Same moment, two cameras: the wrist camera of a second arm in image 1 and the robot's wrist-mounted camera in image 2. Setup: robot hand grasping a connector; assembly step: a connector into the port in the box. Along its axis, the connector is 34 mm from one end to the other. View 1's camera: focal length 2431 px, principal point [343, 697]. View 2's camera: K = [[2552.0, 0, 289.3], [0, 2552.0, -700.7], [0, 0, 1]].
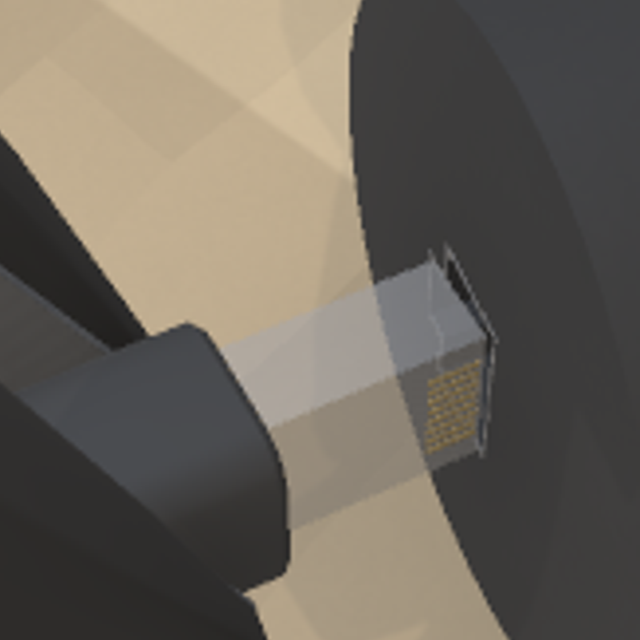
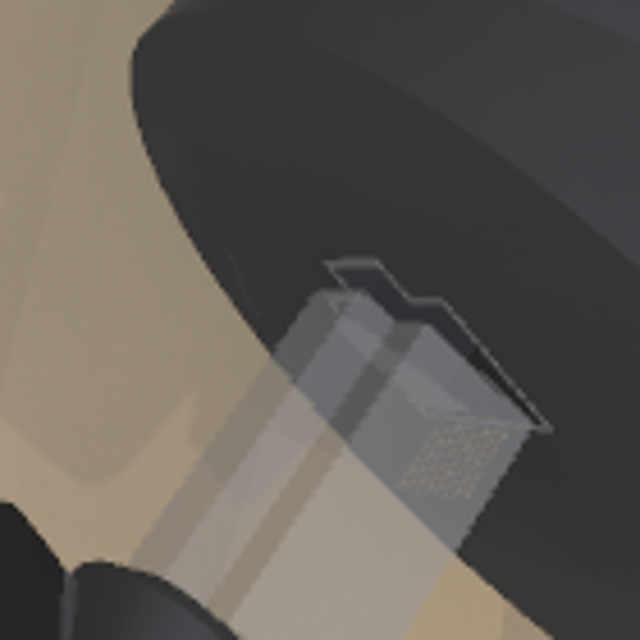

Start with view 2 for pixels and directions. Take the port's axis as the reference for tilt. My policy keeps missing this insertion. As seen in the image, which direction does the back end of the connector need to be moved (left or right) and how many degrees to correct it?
Left, 6 degrees

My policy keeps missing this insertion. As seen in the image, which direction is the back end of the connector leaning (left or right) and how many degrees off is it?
Right, 6 degrees

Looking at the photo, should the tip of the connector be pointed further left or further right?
It should be pointed further right.

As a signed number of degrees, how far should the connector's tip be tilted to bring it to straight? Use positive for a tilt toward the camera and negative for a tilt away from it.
-2°

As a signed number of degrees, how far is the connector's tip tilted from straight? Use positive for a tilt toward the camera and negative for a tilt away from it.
+2°
